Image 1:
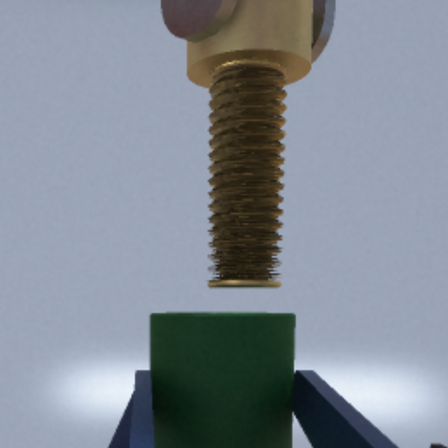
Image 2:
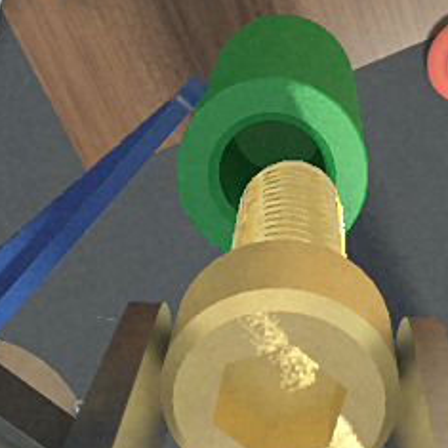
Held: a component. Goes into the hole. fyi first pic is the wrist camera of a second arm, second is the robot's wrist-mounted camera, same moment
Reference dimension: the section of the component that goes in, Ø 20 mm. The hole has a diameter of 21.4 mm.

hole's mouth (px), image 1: (221, 313)
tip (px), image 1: (244, 287)
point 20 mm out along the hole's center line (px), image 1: (223, 236)
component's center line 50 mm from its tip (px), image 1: (247, 88)
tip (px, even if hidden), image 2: (291, 209)
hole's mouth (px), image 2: (271, 177)
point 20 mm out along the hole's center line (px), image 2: (267, 213)
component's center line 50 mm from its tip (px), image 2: (283, 328)
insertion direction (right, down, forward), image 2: [0.05, -0.53, 0.85]
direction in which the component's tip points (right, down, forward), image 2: [0.05, -0.53, 0.85]
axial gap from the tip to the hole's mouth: 6.7 mm
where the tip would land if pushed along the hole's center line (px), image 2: (291, 197)
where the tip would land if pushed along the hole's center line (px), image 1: (243, 313)
